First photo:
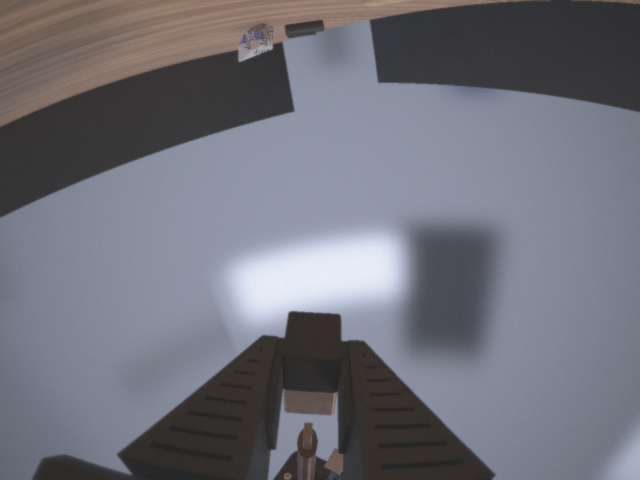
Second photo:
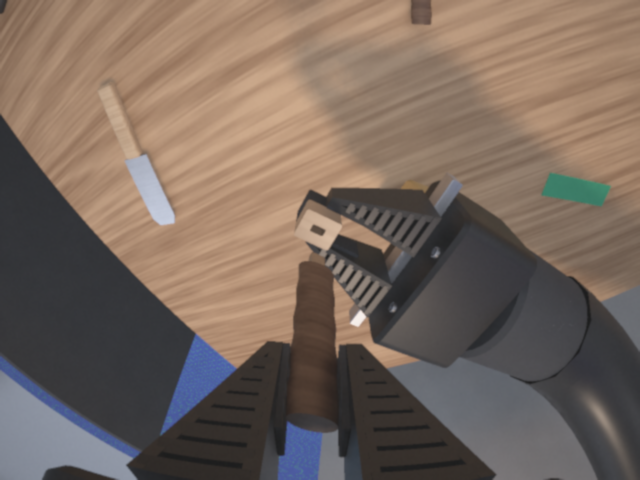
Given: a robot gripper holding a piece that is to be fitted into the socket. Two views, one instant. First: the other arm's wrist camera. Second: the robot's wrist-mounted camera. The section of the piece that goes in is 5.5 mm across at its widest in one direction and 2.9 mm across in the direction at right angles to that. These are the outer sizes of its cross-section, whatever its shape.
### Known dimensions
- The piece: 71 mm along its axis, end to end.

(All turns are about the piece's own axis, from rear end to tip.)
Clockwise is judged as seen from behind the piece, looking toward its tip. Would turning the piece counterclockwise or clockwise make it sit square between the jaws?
counterclockwise
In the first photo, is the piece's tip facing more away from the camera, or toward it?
toward
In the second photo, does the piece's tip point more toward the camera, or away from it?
away
